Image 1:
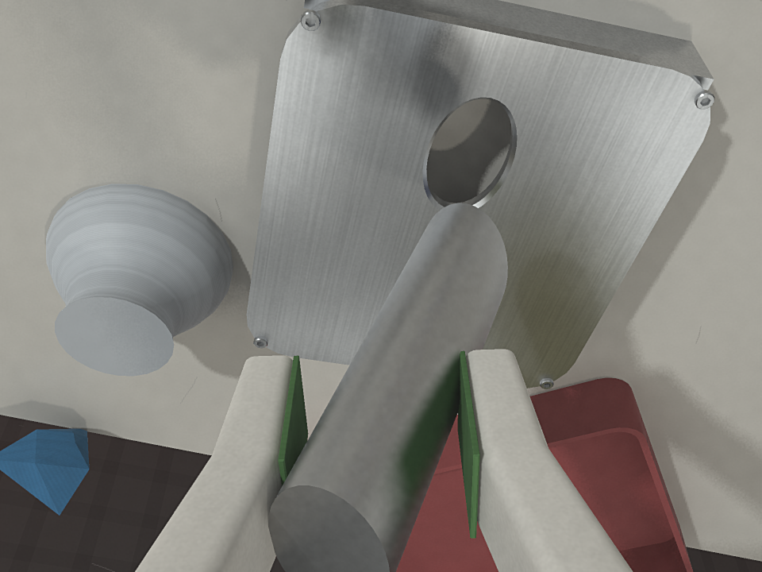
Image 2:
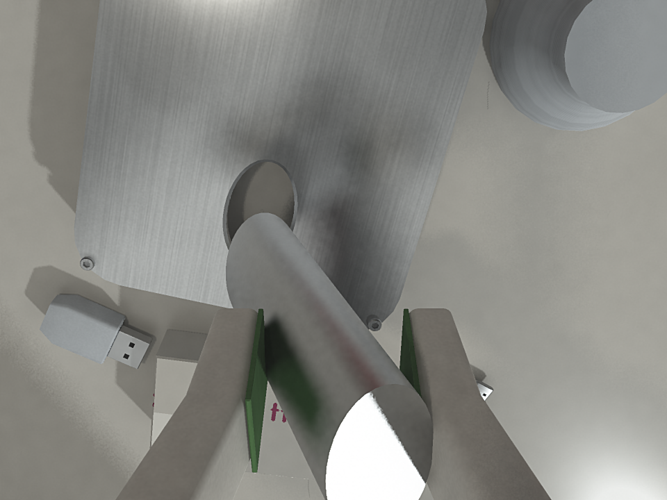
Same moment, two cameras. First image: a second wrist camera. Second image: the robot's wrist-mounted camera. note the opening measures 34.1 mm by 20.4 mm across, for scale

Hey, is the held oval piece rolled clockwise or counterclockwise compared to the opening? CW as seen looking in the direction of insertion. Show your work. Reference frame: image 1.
Across its tip, its midline runs from x=419, y=259 to x=507, y=277
Matched to the opening, that would run from x=421, y=250 to x=504, y=285
So it's rolled about 14° counterclockwise
Answer: counterclockwise
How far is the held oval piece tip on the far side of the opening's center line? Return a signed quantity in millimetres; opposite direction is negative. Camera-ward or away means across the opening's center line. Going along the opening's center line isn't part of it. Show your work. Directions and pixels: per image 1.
Image 1: tip at x=462, y=268, opening at x=468, y=159
Image 2: tip at x=263, y=273, opening at x=259, y=215
Let g be the gap along the axis, d the offset away from image 1's camera, and s the offset to the right in image 1
s ≈ -4.2 mm
In image 1 it looks 22.6 mm out along the axis: 0.57 g + 0.82 d + 0.01 s = 22.6
In image 2 it looks 14.0 mm out along the axis: 0.34 g - 0.87 d + 0.36 s = 14.0
Solving: g = 41.8 mm, d = -1.5 mm
Answer: -1.5
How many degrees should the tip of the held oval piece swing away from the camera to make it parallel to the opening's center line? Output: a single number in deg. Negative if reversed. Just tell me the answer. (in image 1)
-7
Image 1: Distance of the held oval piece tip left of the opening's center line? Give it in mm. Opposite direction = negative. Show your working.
Tip at x=462, y=268, opening at x=468, y=159
Gap along the axis ≈ 41.7 mm
Pushed straight in, it lands at x=451, y=156
Its miss has a component of 16.8 px left
Scale that way ≈ 3.98 px/mm
Offset = 16.8 / 3.98 = 4.2 mm
Answer: 4.2
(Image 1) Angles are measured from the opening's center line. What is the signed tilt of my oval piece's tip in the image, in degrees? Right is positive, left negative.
19°
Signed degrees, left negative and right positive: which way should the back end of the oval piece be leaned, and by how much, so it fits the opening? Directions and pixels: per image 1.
+19°
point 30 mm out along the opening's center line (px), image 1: x=478, y=236
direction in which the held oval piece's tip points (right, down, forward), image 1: [0.35, -0.61, 0.71]
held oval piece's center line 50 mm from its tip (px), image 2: x=333, y=387
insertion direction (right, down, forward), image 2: [-0.02, -0.38, 0.93]
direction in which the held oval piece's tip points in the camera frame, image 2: [-0.35, -0.41, 0.84]
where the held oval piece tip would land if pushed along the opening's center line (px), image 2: x=274, y=218
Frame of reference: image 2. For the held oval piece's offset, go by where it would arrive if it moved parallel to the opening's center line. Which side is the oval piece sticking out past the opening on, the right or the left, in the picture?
right
